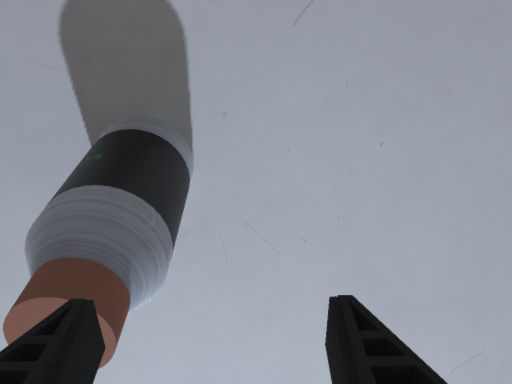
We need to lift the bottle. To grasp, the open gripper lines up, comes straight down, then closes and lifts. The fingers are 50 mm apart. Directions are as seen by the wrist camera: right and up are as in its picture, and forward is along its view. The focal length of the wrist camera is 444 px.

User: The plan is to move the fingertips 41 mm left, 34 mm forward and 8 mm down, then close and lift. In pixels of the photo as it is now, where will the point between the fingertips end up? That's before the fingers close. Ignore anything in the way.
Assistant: (87, 316)

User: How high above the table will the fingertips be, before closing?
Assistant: 85 mm

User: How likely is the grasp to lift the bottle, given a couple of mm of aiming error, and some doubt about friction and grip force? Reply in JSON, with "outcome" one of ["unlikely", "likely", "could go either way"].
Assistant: {"outcome": "likely"}

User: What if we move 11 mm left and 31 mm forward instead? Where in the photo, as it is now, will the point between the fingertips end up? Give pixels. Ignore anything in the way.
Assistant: (185, 291)

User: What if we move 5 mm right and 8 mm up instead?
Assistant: (237, 285)

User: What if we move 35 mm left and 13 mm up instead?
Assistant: (56, 262)
